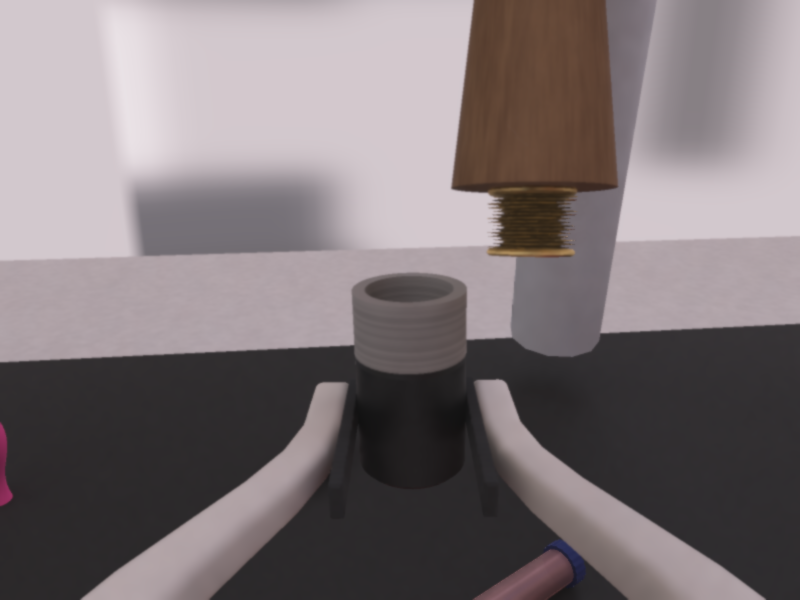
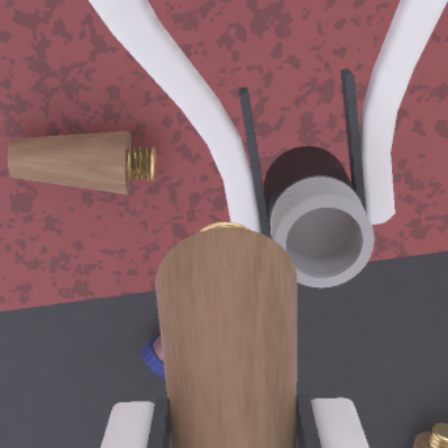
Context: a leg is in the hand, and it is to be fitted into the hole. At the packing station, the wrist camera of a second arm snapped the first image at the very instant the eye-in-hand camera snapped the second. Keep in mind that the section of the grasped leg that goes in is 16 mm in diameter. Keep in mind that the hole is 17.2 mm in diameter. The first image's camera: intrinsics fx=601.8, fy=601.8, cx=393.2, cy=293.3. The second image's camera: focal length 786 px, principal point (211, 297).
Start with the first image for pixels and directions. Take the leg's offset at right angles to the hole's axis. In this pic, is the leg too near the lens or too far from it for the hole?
Too near

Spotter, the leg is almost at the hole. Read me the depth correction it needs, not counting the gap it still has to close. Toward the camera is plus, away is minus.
-3 mm

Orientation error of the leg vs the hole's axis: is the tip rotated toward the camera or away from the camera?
toward
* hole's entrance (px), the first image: (409, 288)
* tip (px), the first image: (530, 255)
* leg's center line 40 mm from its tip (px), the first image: (536, 23)
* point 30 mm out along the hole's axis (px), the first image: (405, 126)
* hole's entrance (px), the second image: (324, 243)
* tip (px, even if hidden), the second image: (224, 250)
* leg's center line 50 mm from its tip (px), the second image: (233, 431)
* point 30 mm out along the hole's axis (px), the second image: (346, 307)
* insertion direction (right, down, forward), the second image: [-0.01, -0.47, 0.88]
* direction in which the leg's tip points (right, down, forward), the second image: [-0.02, -0.64, 0.77]
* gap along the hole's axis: 7 mm
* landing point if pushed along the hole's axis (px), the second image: (223, 236)
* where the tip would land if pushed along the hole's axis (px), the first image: (528, 294)

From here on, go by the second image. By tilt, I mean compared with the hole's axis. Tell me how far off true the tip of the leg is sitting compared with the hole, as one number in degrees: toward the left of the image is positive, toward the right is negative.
-2°

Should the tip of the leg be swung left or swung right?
It should be swung left.
